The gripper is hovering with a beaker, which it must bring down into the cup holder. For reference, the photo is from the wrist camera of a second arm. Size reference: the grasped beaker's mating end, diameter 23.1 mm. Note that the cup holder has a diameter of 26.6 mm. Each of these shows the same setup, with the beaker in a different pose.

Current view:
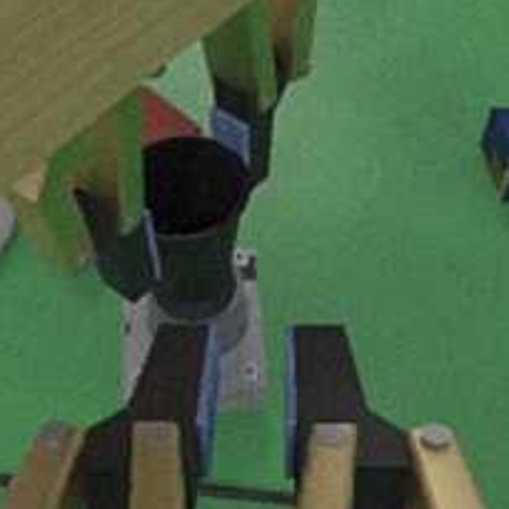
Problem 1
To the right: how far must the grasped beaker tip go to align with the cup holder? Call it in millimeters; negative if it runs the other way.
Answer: 0

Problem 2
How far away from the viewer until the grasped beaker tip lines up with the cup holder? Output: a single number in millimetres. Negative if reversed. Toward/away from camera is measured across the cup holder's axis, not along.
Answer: 0

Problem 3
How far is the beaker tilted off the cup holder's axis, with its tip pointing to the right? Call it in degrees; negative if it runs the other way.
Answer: 0

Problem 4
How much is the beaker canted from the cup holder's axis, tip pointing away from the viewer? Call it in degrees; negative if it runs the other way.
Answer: 0

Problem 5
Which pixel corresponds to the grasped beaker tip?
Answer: (192, 271)

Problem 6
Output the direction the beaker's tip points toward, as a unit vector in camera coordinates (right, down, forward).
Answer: [-0.01, 0.50, 0.87]

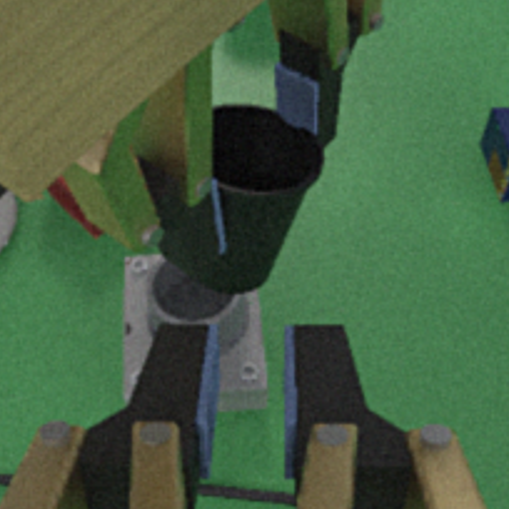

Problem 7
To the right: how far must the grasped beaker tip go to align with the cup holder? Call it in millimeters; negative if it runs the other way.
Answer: -11

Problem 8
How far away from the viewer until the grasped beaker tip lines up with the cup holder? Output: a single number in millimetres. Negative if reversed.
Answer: 11

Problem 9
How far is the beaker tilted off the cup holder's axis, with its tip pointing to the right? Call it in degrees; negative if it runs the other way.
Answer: -10

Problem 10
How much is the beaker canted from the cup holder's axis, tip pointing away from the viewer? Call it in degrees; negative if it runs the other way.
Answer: -9

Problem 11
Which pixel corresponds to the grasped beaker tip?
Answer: (230, 263)

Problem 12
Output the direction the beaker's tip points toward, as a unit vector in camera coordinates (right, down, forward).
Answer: [-0.15, 0.64, 0.76]

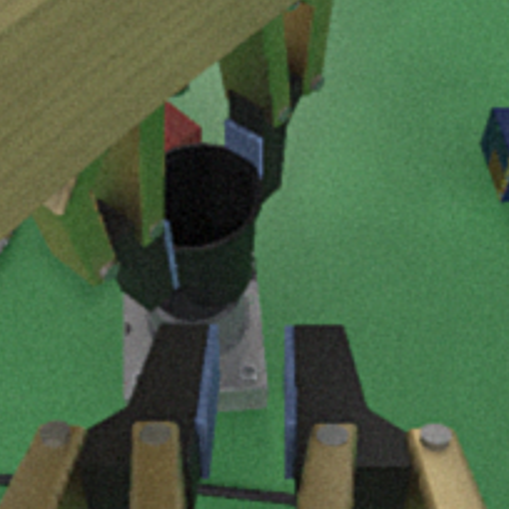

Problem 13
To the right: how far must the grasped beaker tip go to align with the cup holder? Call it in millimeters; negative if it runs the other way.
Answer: -7

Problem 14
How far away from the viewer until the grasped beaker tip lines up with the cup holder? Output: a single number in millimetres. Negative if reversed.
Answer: -1

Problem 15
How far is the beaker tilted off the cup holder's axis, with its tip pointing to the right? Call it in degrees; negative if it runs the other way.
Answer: 5

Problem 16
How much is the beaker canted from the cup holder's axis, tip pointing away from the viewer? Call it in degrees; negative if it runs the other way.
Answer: 1

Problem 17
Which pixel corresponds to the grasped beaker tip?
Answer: (215, 274)

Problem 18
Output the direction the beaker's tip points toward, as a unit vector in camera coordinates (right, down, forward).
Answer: [0.07, 0.47, 0.88]

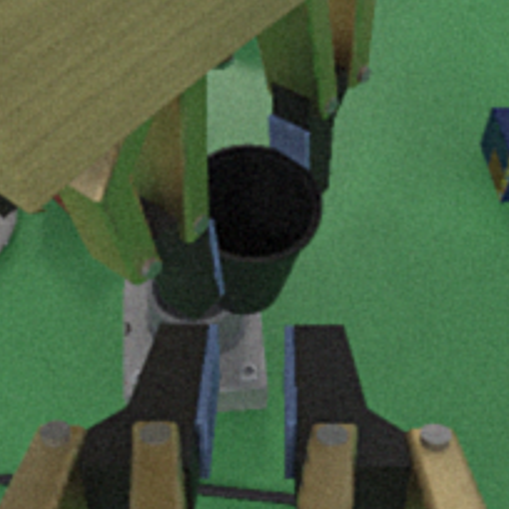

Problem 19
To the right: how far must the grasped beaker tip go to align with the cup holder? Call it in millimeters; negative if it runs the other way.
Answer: -15

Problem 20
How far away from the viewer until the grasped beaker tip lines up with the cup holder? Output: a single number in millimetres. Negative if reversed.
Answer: 7

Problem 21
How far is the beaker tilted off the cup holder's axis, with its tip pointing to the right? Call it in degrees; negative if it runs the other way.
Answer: -3

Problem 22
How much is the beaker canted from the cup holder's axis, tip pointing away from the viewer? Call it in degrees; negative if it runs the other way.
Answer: 4

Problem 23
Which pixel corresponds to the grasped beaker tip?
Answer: (243, 280)

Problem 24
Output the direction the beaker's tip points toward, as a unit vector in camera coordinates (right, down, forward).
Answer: [-0.07, 0.44, 0.90]

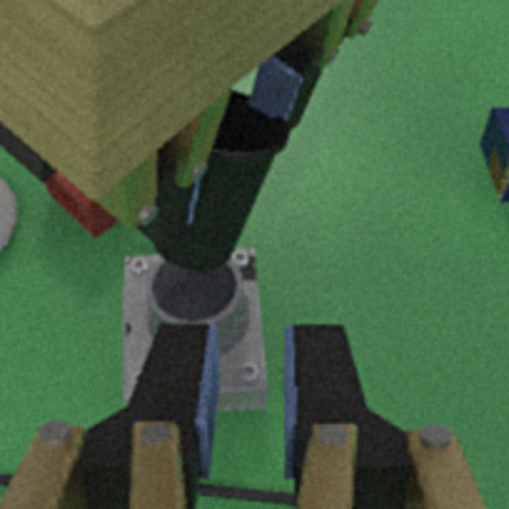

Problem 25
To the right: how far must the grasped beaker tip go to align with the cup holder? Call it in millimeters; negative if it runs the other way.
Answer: -1

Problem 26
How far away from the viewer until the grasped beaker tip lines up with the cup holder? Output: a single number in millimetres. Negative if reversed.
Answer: 3

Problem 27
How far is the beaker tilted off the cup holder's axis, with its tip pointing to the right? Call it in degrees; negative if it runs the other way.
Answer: -15

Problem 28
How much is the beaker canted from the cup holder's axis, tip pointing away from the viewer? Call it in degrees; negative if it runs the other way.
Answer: -16

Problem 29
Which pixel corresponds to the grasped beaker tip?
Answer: (192, 244)

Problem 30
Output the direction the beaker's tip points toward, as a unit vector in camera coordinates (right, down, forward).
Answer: [-0.22, 0.72, 0.66]

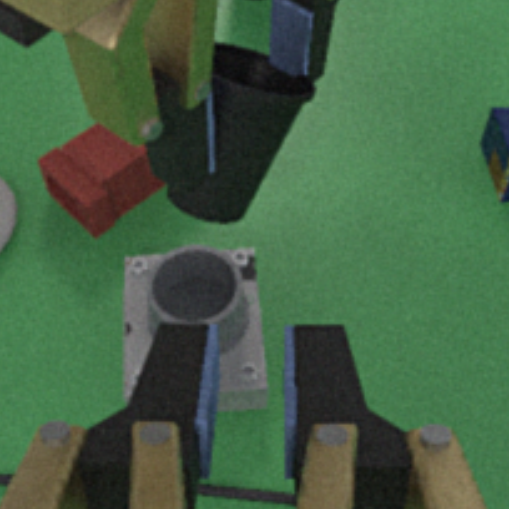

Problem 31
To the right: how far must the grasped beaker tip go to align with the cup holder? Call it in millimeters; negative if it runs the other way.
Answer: -6

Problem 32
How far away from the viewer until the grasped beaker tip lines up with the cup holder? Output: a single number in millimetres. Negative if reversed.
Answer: -6

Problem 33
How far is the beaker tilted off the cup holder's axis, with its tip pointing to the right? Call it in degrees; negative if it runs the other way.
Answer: -20

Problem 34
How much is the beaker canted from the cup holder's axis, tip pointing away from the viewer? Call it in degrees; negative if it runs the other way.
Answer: -22

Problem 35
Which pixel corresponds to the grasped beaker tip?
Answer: (206, 201)

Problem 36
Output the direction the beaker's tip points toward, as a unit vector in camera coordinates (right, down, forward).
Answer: [-0.31, 0.77, 0.56]

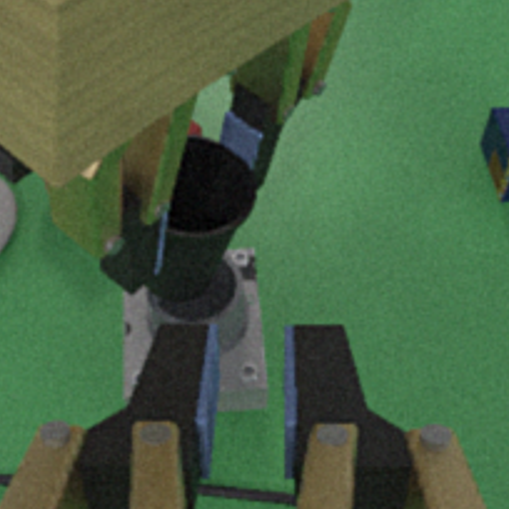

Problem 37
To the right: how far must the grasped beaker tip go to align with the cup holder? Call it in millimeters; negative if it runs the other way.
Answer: 5

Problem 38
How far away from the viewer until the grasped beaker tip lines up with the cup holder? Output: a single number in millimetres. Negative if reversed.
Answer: -3

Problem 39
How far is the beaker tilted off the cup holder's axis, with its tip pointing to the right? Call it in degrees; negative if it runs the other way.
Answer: -10

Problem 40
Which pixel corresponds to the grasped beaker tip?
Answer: (175, 270)

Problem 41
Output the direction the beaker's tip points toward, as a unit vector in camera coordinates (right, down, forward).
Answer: [-0.19, 0.51, 0.84]

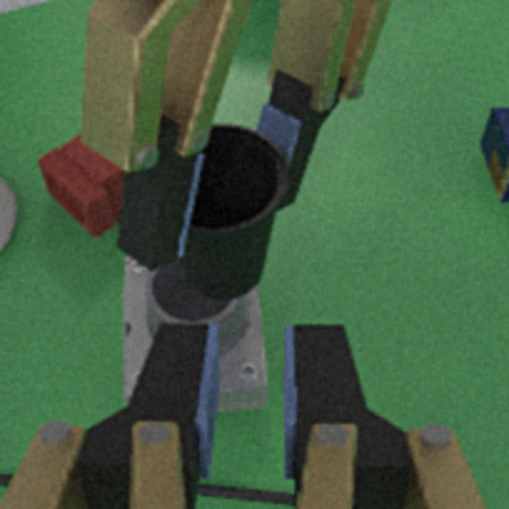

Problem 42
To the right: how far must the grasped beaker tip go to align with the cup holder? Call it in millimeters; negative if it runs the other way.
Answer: -10

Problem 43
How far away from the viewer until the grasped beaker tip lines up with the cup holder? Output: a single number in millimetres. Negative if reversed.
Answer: 5

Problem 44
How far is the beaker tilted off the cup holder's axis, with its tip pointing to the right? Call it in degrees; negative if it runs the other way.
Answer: 1

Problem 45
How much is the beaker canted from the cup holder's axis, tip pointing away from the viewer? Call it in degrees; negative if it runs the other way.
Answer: 0

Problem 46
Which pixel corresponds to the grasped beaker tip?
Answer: (224, 267)

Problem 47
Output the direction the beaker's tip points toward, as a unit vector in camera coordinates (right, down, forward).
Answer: [0.01, 0.50, 0.87]
